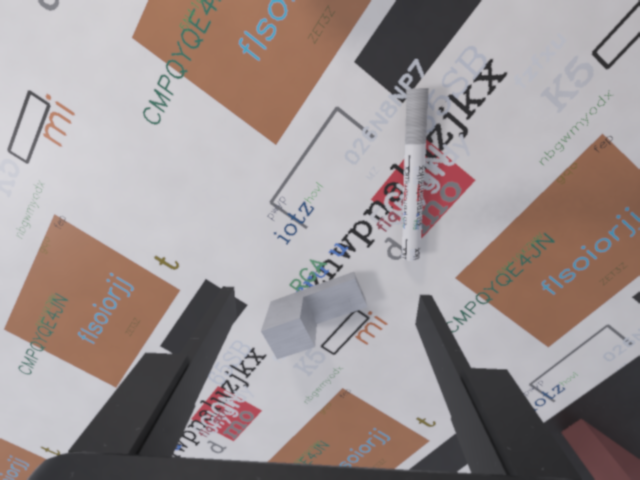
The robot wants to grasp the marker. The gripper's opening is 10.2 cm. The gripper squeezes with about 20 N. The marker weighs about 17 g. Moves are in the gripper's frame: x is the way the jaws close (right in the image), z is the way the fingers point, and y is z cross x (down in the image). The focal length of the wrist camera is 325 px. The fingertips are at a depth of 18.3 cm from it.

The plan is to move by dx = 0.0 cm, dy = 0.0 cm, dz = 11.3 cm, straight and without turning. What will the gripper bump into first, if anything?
Nothing

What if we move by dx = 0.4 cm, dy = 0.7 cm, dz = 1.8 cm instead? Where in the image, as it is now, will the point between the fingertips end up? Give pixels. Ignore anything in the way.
(332, 299)

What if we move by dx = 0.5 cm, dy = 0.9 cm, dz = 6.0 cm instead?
(334, 272)

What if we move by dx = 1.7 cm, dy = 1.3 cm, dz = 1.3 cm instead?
(352, 312)

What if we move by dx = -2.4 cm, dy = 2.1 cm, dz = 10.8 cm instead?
(300, 257)

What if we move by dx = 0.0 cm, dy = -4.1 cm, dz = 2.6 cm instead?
(329, 221)

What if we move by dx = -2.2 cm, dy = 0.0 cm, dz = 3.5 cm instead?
(293, 274)

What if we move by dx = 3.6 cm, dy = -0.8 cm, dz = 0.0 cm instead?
(390, 295)

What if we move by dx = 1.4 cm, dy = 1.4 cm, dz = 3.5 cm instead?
(347, 295)
